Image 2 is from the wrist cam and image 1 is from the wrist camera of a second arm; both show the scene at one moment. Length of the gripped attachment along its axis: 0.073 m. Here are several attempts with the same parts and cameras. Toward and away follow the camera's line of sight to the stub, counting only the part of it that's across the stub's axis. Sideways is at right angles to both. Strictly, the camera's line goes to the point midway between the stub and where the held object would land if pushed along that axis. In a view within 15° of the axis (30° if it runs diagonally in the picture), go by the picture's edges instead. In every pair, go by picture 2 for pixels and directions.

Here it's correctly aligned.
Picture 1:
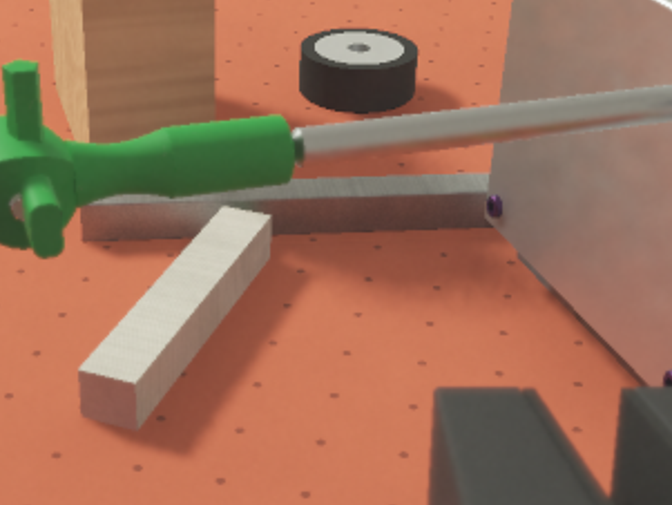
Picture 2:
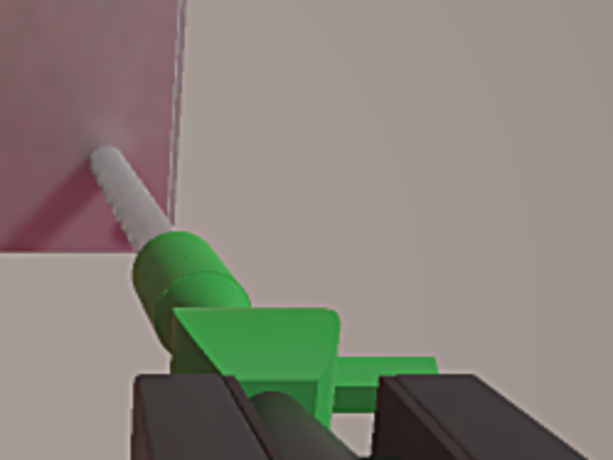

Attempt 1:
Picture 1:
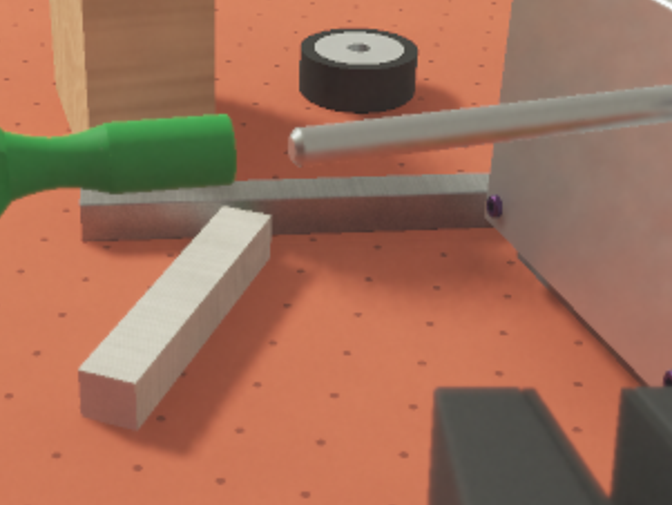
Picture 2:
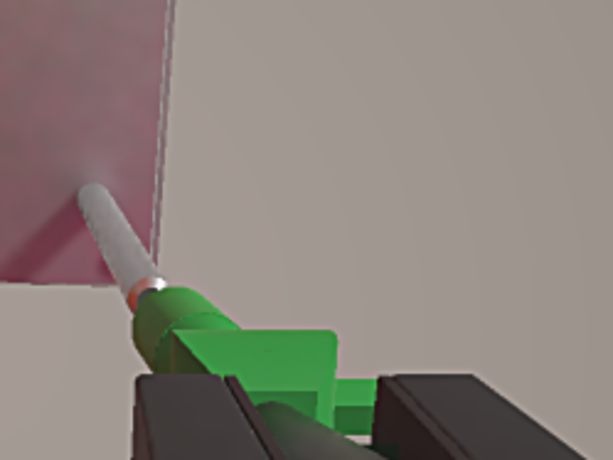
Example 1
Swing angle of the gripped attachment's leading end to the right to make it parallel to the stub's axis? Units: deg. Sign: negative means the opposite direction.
3
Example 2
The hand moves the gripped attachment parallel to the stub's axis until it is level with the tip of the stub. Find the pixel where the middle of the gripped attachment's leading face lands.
(161, 306)
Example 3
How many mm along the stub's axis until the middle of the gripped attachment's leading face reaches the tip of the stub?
9.3 mm

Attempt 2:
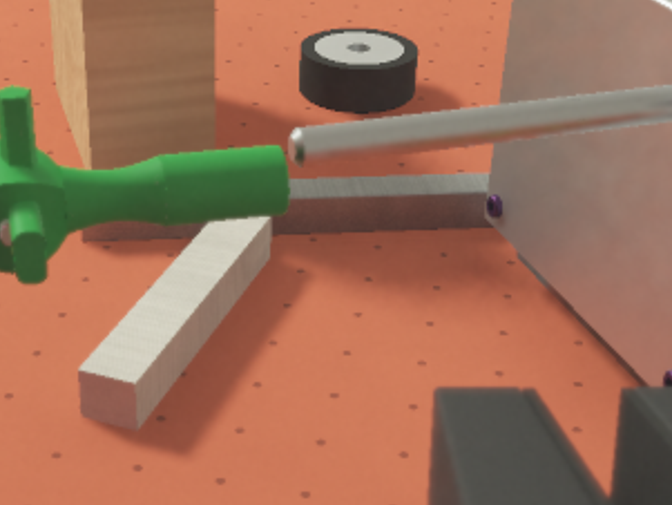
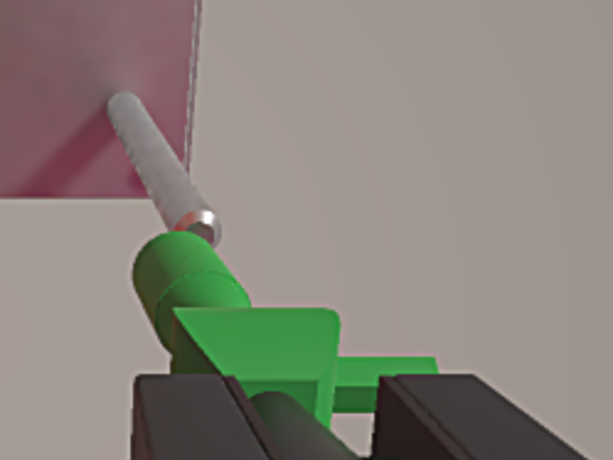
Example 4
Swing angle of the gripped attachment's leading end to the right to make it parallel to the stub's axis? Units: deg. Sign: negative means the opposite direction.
2
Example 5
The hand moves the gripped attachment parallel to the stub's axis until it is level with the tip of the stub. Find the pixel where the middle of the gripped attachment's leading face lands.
(171, 265)
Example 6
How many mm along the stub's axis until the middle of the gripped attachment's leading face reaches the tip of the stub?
2.5 mm
